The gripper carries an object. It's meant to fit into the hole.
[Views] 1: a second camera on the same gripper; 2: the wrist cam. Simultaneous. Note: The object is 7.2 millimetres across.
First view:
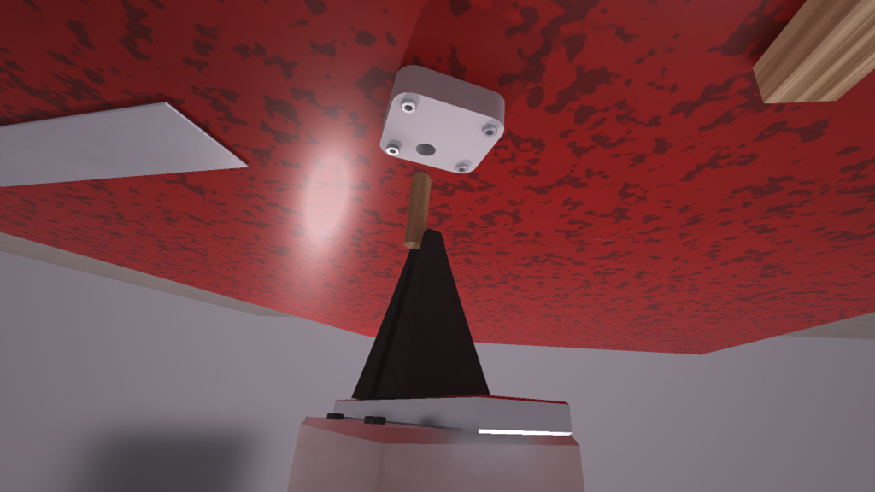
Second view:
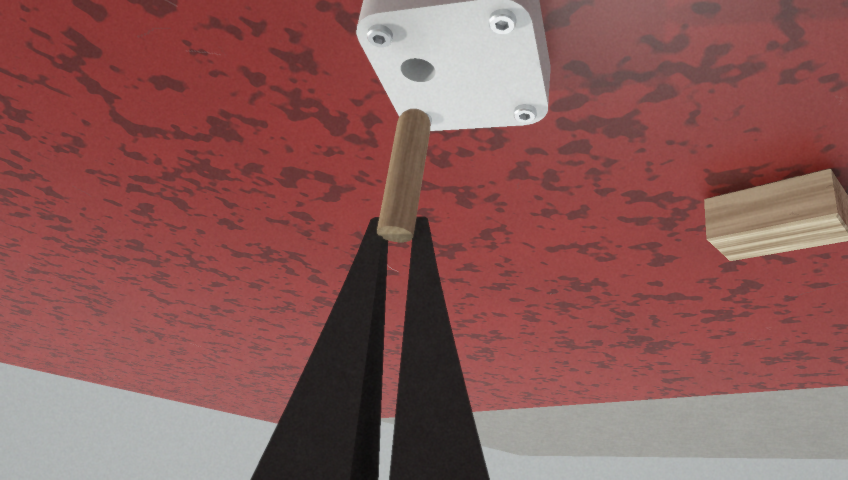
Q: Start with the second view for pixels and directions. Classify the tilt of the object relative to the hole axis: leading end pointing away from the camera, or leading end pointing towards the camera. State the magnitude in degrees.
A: 0°
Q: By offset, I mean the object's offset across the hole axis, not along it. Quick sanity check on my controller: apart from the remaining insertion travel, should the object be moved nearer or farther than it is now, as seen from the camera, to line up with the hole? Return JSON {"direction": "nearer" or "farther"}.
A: {"direction": "farther"}
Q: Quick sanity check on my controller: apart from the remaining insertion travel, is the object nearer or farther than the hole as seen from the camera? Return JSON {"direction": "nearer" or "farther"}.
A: {"direction": "nearer"}
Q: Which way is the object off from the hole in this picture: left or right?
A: right
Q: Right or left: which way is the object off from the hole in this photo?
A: It's off to the right.
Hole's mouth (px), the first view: (425, 149)
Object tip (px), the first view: (422, 173)
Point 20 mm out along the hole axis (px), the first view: (420, 194)
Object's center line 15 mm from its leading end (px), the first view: (418, 209)
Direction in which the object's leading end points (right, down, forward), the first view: [0.08, -0.93, 0.35]
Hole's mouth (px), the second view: (418, 70)
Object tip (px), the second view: (416, 112)
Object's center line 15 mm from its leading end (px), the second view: (405, 171)
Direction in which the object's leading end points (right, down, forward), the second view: [0.14, -0.90, 0.41]
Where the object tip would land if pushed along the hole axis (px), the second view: (423, 68)
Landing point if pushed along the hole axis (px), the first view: (425, 147)
